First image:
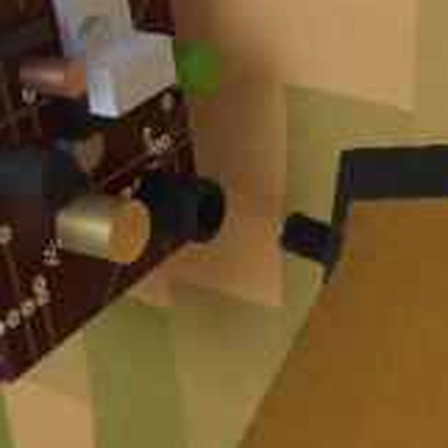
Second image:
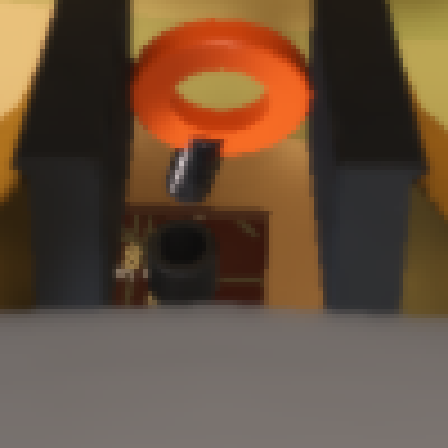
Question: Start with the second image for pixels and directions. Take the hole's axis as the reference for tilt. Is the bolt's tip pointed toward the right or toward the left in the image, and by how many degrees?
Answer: Toward the left, 12°
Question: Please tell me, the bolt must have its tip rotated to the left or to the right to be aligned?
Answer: To the right.
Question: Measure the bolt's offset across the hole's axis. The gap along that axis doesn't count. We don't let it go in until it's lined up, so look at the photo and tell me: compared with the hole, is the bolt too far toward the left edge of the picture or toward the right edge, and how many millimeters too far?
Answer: Toward the right edge, 1 mm
